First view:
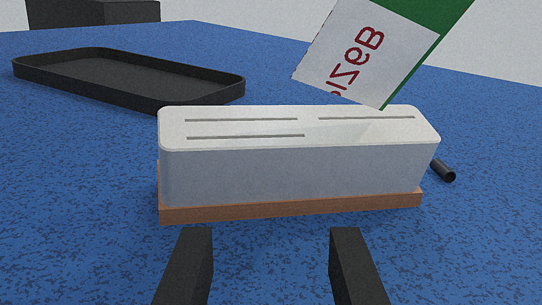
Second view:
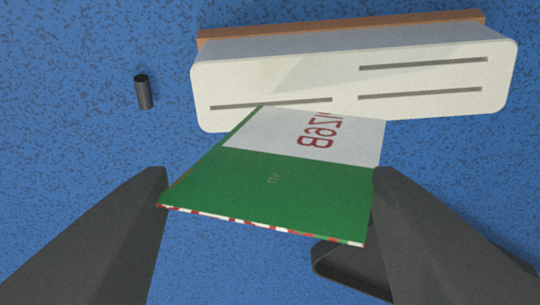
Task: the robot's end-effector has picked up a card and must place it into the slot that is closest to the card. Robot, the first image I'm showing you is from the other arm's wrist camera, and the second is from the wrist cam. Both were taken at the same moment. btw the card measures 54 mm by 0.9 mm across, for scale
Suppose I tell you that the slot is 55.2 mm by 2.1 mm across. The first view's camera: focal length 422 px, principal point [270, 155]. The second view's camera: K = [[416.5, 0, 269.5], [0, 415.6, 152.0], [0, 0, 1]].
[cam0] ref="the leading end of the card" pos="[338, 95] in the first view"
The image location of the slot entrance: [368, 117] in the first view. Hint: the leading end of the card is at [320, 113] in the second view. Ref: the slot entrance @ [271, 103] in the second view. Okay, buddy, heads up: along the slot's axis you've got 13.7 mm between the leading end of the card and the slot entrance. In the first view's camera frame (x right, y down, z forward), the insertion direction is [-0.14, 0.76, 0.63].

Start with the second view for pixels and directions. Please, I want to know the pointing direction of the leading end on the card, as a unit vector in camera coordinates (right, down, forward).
[0.30, -0.39, 0.87]

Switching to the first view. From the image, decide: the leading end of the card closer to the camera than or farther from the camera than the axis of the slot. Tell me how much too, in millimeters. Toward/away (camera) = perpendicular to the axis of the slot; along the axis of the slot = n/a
Closer, 10.4 mm

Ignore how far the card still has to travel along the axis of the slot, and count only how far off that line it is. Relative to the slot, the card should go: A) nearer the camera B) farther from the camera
B

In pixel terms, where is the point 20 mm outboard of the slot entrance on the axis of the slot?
[379, 84]

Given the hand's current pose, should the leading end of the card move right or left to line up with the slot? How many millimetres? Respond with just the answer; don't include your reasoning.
Right, 17.5 mm

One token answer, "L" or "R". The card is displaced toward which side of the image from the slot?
L

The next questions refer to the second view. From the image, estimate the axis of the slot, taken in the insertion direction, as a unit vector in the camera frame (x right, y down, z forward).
[-0.01, -0.50, 0.87]

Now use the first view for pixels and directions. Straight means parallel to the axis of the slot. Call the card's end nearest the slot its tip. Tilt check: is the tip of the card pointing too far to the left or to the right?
left

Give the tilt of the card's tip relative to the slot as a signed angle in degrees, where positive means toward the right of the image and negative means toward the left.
-19°

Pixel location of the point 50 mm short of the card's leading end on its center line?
[403, 6]

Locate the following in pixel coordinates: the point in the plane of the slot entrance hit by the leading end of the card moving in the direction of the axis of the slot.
[332, 118]

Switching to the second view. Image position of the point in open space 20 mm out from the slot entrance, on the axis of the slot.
[272, 123]

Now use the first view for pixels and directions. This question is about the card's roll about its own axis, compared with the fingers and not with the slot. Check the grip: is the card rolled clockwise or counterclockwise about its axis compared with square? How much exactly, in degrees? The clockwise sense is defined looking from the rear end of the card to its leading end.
Clockwise, 1 degree

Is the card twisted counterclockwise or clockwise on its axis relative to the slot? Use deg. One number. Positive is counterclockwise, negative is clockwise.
-4

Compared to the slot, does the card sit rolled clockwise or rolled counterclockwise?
Clockwise

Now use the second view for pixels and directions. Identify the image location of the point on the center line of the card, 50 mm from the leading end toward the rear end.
[289, 162]

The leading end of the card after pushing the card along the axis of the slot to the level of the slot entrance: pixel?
[316, 100]

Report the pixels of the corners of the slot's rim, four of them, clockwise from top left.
[210, 106], [332, 97], [332, 101], [211, 110]

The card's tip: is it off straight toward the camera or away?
Away, by 9°.

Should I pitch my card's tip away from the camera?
No.
